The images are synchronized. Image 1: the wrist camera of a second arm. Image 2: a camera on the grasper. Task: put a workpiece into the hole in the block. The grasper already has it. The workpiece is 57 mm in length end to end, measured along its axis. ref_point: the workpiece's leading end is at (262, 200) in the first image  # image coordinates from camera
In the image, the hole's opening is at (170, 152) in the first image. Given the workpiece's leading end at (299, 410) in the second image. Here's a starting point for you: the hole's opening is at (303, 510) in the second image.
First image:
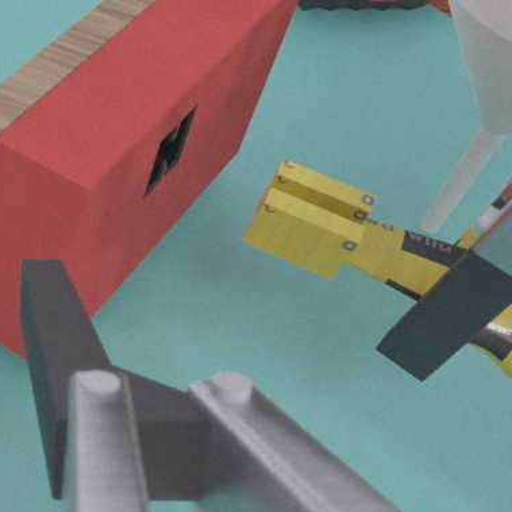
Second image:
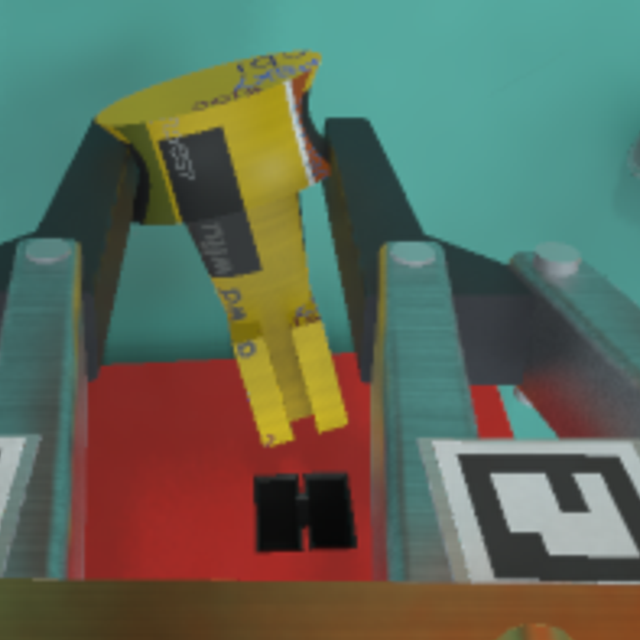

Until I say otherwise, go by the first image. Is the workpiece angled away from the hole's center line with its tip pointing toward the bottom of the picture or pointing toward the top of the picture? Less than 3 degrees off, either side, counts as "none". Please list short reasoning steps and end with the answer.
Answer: Tip at (262, 200)
30 mm back along its center line: (399, 258)
If it were straight, that would be at (397, 267)
The difference has a component of 9.5 px toward the top of the picture
At about 5.07 px/mm, that's 9.5 / 5.07 = 1.9 mm
Its back end leans asin(1.9 / 30) = 4° that way, so its tip points toward the bottom of the picture
So: down
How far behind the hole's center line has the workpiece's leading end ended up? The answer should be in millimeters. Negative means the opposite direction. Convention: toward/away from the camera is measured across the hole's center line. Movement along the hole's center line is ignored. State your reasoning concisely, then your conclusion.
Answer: The first image: tip at (262, 200), hole at (170, 152)
The second image: tip at (299, 410), hole at (303, 510)
Let g be the gap along the axis, d the offset away from the first image's camera, and s the offset downward in the first image
s ≈ 0.4 mm
In the first image it looks 22.2 mm out along the axis: 0.97 g + 0.23 d = 22.2
In the second image it looks -0.1 mm across the axis (right is positive): -0.79 d + 0.62 s = -0.1
Solving: g = 22.8 mm, d = 0.4 mm
So: 0.4
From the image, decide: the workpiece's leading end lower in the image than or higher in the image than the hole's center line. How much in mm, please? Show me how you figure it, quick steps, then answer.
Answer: Tip at (262, 200), hole at (170, 152)
Gap along the axis ≈ 22.8 mm
Pushed straight in, it lands at (169, 154)
Its miss has a component of 1.7 px toward the bottom of the picture
Scale that way ≈ 4.65 px/mm
Offset = 1.7 / 4.65 = 0.4 mm
So: 0.4 mm lower
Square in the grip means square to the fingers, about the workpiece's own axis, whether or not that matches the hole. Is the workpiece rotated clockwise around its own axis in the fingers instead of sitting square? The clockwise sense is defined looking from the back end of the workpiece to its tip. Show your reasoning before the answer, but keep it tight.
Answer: Across its tip, its midline runs from (253, 221) to (271, 180)
Square in the fingers, that would run from (254, 219) to (270, 182)
So it's rolled about 7° anticlockwise
So: no
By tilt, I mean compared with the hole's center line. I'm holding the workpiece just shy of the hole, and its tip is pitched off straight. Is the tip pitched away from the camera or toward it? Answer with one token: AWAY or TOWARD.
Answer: TOWARD
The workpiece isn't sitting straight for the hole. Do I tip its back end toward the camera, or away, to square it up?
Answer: Toward
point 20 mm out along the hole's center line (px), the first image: (251, 193)
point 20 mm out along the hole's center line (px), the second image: (300, 425)
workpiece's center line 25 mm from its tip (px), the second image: (263, 282)
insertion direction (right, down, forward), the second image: [0.07, 0.86, 0.51]
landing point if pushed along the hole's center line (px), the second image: (303, 508)
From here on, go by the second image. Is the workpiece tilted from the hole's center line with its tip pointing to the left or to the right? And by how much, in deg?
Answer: 11 degrees right
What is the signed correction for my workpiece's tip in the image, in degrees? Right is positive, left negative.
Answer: -11°
